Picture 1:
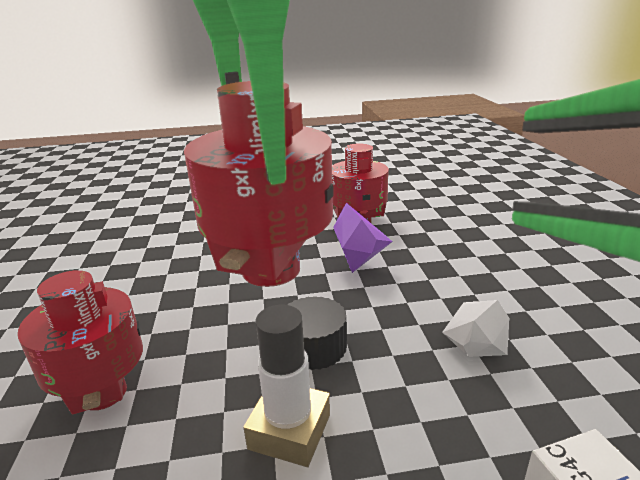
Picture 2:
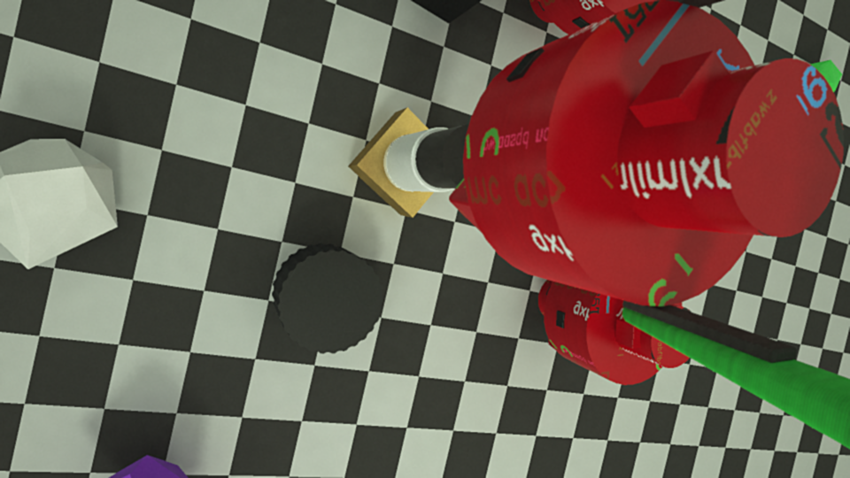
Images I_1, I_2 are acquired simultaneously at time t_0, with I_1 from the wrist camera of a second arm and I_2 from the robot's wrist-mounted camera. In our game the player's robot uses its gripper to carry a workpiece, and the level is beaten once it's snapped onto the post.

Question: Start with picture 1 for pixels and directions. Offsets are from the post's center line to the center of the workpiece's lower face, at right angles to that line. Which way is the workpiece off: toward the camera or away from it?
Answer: Away from the camera, 4.8 mm.
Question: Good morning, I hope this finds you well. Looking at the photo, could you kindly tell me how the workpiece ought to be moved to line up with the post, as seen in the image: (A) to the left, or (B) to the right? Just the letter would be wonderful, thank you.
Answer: B
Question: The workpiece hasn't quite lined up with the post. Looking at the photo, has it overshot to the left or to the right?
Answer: It has overshot to the left.
